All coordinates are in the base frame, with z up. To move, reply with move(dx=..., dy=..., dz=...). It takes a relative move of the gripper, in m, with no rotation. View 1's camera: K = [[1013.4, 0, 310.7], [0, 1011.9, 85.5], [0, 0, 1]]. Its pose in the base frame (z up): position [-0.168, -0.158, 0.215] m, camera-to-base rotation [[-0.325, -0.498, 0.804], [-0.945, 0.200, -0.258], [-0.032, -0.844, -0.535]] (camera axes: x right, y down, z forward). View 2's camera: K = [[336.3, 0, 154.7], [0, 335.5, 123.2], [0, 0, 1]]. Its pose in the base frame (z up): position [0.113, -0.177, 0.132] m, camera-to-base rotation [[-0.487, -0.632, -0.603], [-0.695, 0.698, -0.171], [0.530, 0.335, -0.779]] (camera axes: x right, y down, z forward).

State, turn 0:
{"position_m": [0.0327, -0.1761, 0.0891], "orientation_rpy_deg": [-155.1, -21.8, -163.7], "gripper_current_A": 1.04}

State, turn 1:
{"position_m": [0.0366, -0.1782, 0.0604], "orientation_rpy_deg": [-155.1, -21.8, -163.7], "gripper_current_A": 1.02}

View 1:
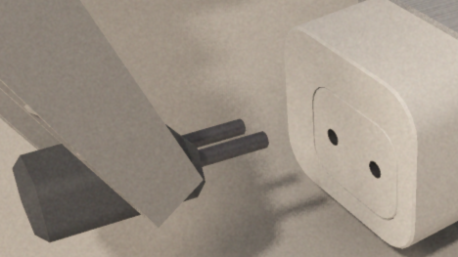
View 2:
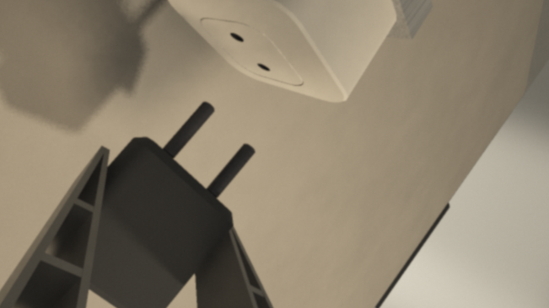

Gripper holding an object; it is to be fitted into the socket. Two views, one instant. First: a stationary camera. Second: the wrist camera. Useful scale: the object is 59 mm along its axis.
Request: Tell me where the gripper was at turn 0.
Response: [0.0327, -0.1761, 0.0891]
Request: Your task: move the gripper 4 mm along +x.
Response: move(dx=0.0040, dy=0.0000, dz=0.0000)
